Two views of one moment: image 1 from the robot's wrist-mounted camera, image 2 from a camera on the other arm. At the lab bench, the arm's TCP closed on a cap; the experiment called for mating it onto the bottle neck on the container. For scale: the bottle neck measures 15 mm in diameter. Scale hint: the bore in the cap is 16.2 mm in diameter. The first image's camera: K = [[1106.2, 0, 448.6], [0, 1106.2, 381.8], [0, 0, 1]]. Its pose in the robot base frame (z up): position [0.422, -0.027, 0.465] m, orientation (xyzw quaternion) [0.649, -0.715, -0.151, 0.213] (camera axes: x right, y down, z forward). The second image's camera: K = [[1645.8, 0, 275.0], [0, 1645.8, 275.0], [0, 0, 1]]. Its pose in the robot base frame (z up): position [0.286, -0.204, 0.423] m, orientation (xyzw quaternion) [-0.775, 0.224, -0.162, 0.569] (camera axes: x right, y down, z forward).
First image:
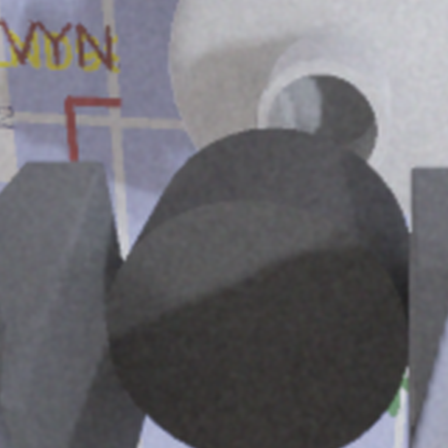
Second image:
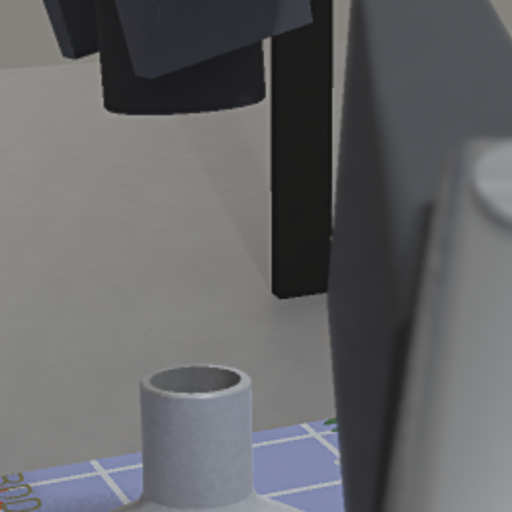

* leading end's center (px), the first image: [283, 251]
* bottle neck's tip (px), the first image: [322, 129]
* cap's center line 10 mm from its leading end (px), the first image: [268, 307]
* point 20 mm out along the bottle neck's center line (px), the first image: [309, 186]
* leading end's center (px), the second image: [185, 103]
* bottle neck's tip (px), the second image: [195, 379]
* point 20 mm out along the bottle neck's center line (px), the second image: [191, 233]
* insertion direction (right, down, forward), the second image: [0.01, 0.97, 0.23]
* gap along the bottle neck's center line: 36.9 mm
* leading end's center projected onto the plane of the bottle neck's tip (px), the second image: [192, 378]
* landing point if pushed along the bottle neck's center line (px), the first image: [314, 129]

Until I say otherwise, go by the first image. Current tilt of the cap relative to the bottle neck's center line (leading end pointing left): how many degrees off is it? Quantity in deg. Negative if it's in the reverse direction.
-0.5

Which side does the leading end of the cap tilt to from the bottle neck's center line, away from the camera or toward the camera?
toward

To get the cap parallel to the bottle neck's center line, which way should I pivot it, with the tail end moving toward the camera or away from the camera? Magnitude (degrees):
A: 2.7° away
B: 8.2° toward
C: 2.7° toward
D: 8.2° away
C

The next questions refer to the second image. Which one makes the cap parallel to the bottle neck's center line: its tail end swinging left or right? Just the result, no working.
right

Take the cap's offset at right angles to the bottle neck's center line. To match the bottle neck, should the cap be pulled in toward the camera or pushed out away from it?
Pulled in
